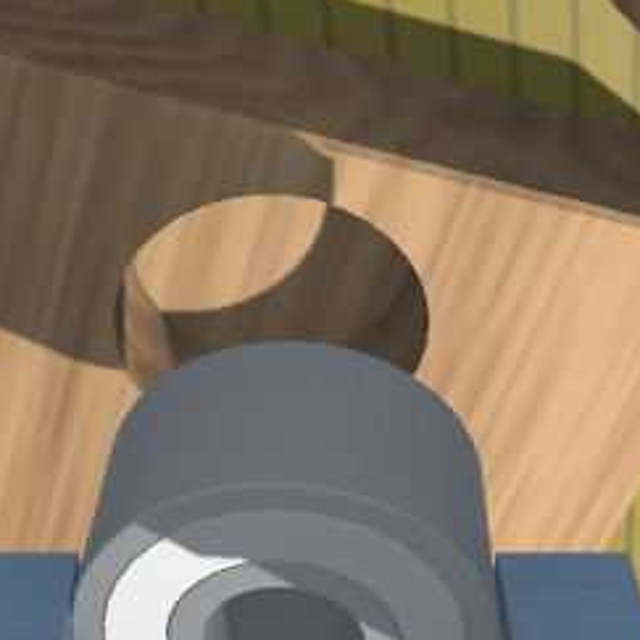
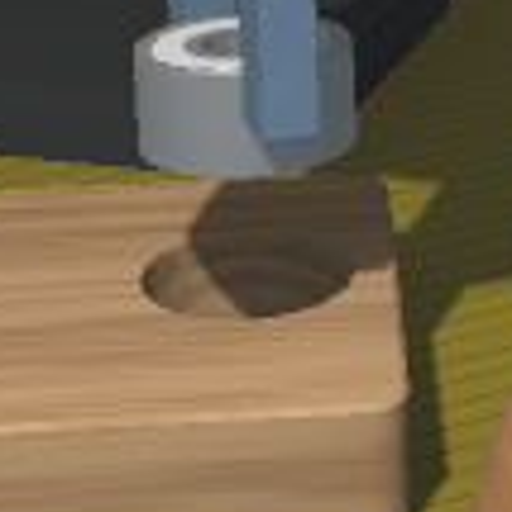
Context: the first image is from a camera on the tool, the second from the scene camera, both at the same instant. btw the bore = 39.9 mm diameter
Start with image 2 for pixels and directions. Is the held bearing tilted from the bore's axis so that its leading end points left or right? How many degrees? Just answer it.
1° right
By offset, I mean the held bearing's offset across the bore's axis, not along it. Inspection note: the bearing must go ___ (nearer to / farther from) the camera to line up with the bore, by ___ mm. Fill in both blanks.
Farther from, 3 mm
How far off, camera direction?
3 mm too close to the camera.
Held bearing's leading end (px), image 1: (294, 489)
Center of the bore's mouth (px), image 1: (271, 328)
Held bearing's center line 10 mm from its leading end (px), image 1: (289, 564)
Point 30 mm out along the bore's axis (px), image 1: (268, 507)
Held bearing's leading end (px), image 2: (248, 141)
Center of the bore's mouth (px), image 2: (247, 274)
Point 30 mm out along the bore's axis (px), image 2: (241, 125)
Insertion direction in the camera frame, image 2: [0.00, 0.96, 0.27]
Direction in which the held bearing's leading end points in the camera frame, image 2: [0.02, 0.98, 0.22]
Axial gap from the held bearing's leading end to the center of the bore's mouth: 28 mm
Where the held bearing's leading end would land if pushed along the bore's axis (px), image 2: (253, 279)
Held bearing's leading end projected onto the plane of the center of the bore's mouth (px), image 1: (293, 326)
